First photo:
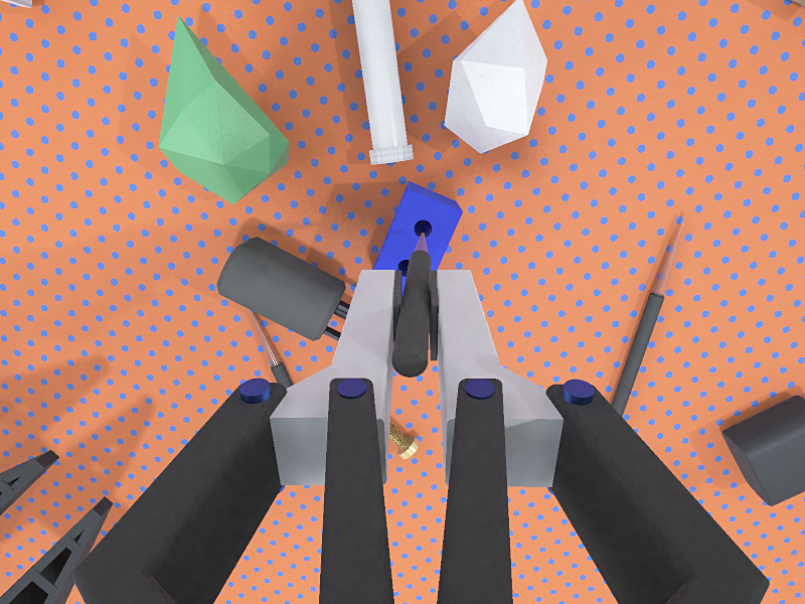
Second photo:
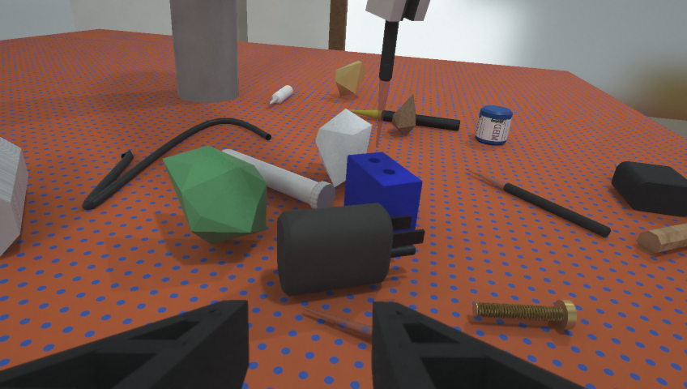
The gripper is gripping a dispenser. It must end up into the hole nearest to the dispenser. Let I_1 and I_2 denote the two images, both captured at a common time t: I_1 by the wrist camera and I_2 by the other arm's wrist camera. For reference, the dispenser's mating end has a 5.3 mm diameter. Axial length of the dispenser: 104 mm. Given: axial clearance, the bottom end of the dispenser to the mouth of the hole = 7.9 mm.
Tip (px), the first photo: (422, 233)
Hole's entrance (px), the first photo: (423, 228)
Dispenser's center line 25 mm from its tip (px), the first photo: (421, 251)
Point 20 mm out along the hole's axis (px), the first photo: (423, 238)
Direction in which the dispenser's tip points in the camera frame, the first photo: [0.06, -0.33, 0.94]
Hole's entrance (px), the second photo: (374, 160)
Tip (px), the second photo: (376, 146)
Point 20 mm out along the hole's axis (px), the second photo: (378, 123)
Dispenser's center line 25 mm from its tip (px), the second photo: (382, 100)
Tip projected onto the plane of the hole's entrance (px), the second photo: (375, 160)
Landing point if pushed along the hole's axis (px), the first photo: (422, 230)
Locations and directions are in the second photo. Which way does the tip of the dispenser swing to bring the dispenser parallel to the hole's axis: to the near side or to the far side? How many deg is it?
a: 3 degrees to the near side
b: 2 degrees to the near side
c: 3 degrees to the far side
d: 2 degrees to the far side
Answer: a
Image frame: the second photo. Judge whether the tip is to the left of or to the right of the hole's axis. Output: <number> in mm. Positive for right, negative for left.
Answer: +0.3
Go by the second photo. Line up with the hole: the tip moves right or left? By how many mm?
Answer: Left, 0.3 mm
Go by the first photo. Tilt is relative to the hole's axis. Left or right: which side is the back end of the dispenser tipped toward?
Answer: Left
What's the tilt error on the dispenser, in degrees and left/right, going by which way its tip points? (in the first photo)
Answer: 2° right
